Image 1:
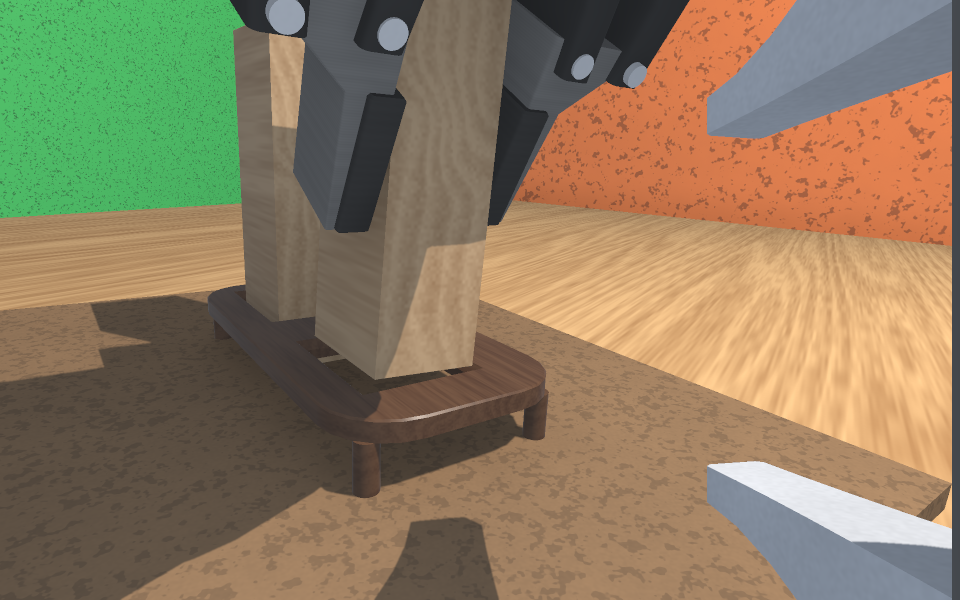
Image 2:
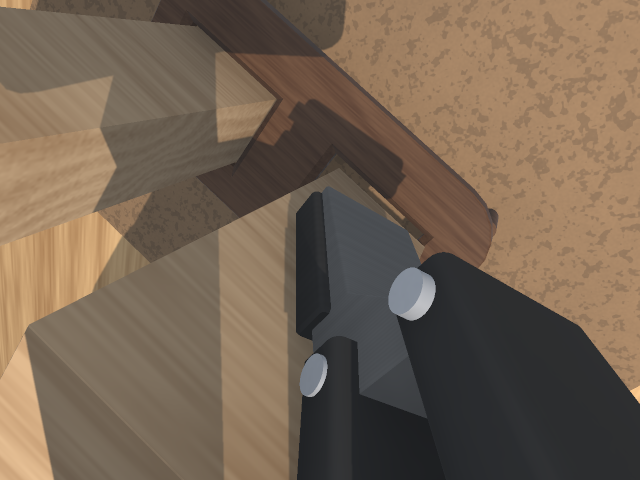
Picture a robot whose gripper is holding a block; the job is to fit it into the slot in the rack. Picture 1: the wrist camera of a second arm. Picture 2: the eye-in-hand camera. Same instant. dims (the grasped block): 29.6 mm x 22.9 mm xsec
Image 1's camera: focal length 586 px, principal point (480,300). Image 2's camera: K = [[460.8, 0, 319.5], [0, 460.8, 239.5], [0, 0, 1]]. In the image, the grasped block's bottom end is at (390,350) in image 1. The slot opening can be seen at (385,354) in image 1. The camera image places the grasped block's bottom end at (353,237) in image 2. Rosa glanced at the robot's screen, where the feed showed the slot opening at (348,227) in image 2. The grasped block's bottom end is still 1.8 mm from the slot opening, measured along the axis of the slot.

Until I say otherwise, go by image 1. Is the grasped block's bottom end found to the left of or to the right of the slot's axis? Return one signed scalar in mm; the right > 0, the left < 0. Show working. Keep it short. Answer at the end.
Tip at (390,350), slot at (385,354)
Gap along the axis ≈ 1.8 mm
Pushed straight in, it lands at (390,358)
Its miss has a component of 4.9 px to the right
Scale that way ≈ 4.55 px/mm
Offset = 4.9 / 4.55 = 1.1 mm
Answer: 1.1
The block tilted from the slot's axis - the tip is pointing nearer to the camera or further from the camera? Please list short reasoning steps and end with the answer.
If it were straight, the block would be seen about 70° from end-on
It's seen about 72° from end-on
Its rear end leans 72 - 70 = 2° further from the camera, so its tip points nearer to the camera
Answer: nearer
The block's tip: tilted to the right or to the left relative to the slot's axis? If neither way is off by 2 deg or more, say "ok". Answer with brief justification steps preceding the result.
Tip at (390,350)
50 mm back along its center line: (408,114)
If it were straight, that would be at (394,112)
The difference has a component of 14.5 px to the right
At about 5.06 px/mm, that's 14.5 / 5.06 = 2.9 mm
Its rear end leans asin(2.9 / 50) = 3° that way, so its tip points to the left
Answer: left
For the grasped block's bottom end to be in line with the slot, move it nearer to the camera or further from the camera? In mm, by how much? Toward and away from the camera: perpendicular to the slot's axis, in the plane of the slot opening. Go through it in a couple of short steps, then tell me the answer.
Image 1: tip at (390,350), slot at (385,354)
Image 2: tip at (353,237), slot at (348,227)
Let g be the gap along the axis, d the offset away from image 1's camera, and s the offset to the right in image 1
s ≈ 1.1 mm
In image 1 it looks 0.8 mm out along the axis: 0.94 g + 0.34 d = 0.8
In image 2 it looks 2.9 mm across the axis (down is positive): -0.91 d + 0.42 s = 2.9
Solving: g = 1.8 mm, d = -2.7 mm
Answer: further, 2.7 mm
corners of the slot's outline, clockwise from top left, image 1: (307,342), (399,328), (470,366), (367,389)
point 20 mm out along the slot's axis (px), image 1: (386,266)
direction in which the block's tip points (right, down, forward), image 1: [-0.11, 0.97, 0.21]
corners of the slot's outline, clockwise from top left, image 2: (332,154), (422,237), (363,293), (282,218)
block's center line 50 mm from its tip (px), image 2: (270,323)
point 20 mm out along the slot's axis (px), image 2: (320,254)
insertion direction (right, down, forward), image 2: [0.38, -0.34, 0.86]
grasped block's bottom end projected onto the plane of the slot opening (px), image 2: (355,235)
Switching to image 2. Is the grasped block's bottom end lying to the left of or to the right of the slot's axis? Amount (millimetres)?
right, 2.1 mm
